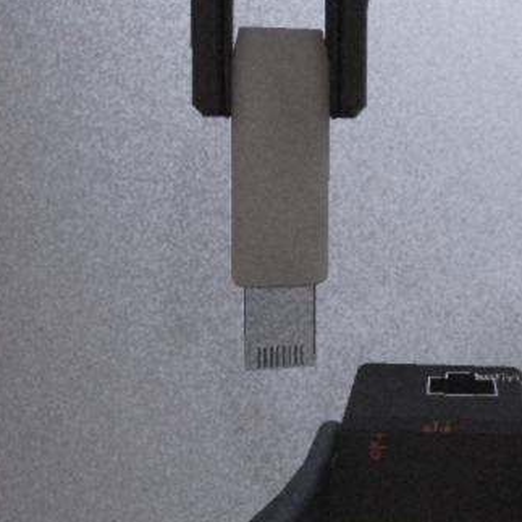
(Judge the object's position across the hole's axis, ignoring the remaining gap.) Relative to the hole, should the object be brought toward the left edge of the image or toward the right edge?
It should be brought toward the right edge.
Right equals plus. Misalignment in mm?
-32.0 mm
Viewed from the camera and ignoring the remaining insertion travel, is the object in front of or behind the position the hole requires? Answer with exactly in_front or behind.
in_front
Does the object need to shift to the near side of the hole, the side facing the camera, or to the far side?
far
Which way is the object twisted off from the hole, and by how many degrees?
Counterclockwise, 14°
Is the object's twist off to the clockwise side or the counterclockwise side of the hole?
counterclockwise
